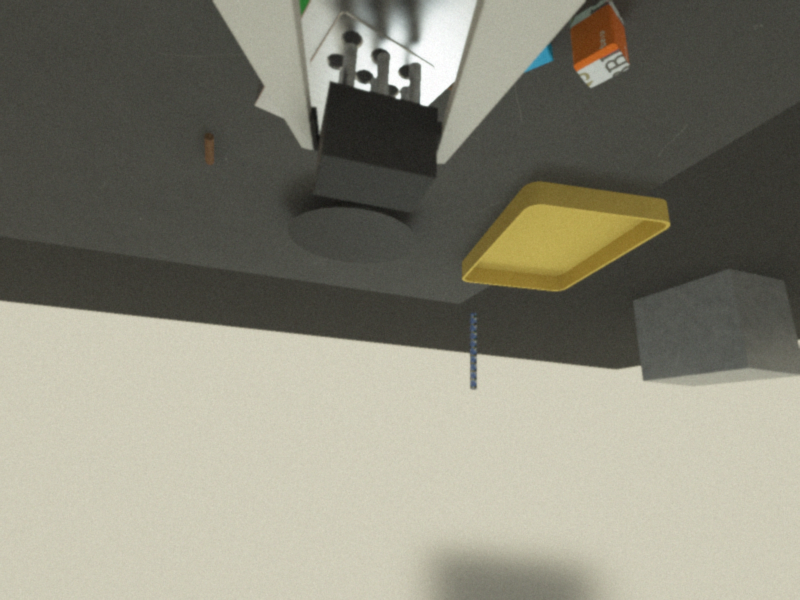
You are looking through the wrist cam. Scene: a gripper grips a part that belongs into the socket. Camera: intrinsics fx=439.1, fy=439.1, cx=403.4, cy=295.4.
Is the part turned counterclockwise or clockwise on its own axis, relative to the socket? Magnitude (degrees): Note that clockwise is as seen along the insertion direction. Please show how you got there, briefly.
Across its tip, its midline runs from (343, 60) to (414, 79)
Matched to the socket, that would run from (347, 51) to (409, 87)
So it's rolled about 18° counterclockwise
Answer: 18 degrees counterclockwise

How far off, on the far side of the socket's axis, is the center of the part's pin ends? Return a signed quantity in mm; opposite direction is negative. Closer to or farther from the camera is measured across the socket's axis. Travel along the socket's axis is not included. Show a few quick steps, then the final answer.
Tip at (380, 70), socket at (372, 67)
Gap along the axis ≈ 4.1 mm
Pushed straight in, it lands at (380, 61)
Its miss has a component of 6.9 px closer to the camera
Scale that way ≈ 2.12 px/mm
Offset = 6.9 / 2.12 = 3.3 mm
Answer: -3.3

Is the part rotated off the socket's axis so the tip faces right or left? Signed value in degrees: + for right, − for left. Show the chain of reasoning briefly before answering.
Tip at (380, 70)
30 mm back along its center line: (375, 138)
If it were straight, that would be at (374, 138)
The difference has a component of 0.5 px right
At about 2.86 px/mm, that's 0.5 / 2.86 = 0.2 mm
Its back end leans asin(0.2 / 30) = 0° that way
Answer: 0

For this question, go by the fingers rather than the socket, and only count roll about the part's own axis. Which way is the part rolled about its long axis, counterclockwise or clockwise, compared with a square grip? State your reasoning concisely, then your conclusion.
Across its tip, its midline runs from (343, 60) to (414, 79)
Square in the fingers, that would run from (343, 65) to (416, 74)
So it's rolled about 11° clockwise
Answer: Clockwise

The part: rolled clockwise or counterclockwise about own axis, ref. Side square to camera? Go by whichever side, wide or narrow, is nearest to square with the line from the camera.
Clockwise
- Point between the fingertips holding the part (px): (374, 151)
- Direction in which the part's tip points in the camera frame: [0.04, -0.95, 0.30]
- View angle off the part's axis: 45 degrees
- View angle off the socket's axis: 45 degrees
